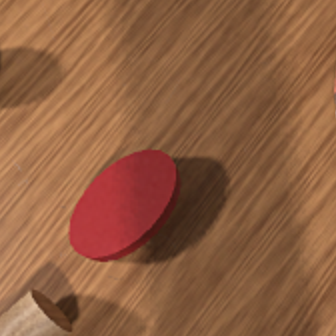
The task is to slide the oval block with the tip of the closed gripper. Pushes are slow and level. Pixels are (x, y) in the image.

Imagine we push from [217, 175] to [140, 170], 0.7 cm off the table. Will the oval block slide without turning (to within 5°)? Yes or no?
No
